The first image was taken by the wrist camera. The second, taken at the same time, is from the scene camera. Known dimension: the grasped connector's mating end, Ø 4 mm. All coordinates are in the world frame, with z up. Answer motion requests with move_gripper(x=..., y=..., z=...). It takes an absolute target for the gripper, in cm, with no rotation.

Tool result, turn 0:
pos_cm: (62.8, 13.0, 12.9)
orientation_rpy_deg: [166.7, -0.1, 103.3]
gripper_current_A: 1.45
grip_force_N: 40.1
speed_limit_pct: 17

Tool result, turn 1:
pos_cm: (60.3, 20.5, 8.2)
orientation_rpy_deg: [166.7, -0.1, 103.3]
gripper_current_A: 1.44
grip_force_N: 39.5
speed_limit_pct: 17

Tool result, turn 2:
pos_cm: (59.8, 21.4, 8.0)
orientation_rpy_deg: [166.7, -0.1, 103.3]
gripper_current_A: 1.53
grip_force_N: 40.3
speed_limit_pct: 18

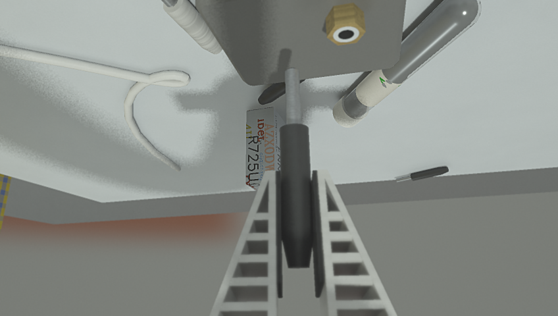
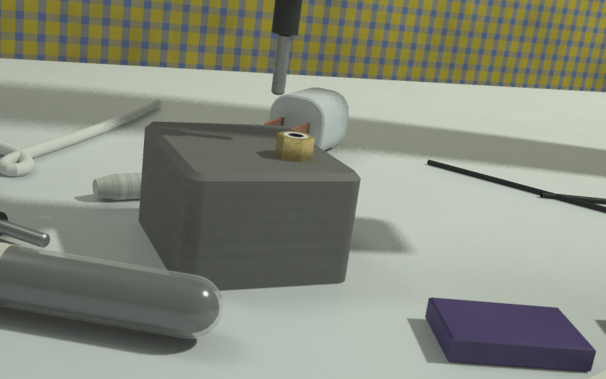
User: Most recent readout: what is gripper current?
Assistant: 1.53 A

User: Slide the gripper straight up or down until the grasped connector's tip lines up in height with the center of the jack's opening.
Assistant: move_gripper(x=59.8, y=21.4, z=7.1)

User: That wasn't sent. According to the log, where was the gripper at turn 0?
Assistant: (62.8, 13.0, 12.9)

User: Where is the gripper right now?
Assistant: (59.8, 21.4, 8.0)
